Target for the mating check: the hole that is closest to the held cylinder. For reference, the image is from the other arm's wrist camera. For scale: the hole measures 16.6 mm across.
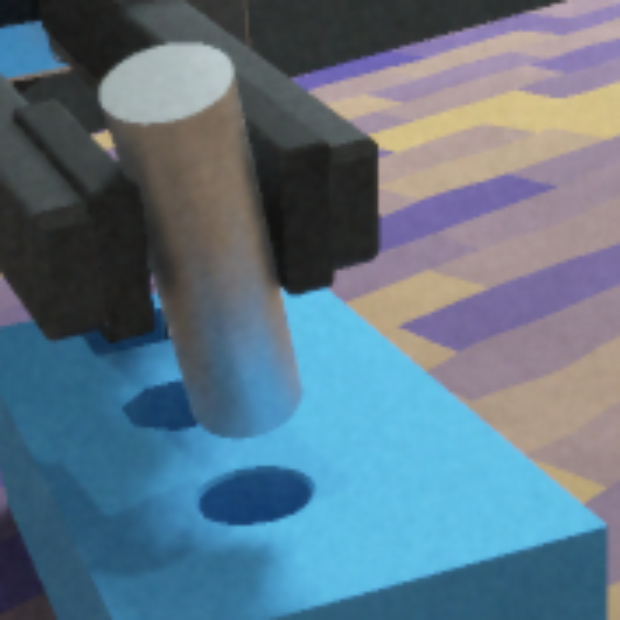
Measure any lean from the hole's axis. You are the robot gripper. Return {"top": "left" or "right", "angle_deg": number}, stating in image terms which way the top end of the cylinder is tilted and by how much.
{"top": "left", "angle_deg": 5}
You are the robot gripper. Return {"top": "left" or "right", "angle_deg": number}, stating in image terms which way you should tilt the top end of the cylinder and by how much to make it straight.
{"top": "right", "angle_deg": 5}
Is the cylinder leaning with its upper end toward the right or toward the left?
Its upper end is leaning toward the left.
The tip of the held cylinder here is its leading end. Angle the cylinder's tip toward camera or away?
toward
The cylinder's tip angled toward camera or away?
away
